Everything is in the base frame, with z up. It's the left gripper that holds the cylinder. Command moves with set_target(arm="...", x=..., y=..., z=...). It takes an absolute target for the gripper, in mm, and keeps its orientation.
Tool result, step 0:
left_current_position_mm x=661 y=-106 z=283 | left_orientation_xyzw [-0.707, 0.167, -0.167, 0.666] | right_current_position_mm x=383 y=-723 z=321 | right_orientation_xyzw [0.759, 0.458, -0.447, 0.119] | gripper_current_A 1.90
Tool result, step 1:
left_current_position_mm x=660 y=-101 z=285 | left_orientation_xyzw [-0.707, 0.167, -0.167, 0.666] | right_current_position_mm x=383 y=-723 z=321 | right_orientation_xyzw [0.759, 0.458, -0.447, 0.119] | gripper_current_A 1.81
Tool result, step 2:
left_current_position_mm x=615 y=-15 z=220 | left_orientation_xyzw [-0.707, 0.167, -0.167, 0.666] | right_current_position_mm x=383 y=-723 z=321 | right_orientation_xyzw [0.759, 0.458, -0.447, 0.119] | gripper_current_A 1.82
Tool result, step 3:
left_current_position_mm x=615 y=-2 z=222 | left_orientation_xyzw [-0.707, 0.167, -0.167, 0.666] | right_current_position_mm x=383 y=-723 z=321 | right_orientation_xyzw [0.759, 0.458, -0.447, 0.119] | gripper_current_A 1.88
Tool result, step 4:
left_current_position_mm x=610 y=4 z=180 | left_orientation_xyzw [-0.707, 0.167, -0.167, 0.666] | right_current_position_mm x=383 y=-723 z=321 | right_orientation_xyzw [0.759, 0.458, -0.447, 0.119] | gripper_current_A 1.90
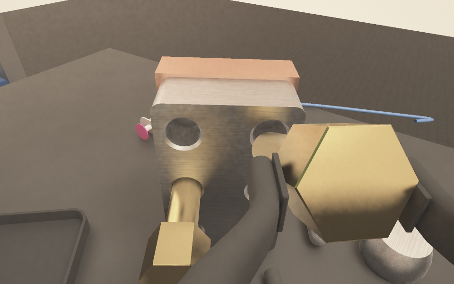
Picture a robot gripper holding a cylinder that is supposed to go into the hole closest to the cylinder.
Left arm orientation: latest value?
[-0.707, 0.167, -0.167, 0.666]
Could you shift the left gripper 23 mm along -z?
set_target(arm="left", x=610, y=4, z=157)
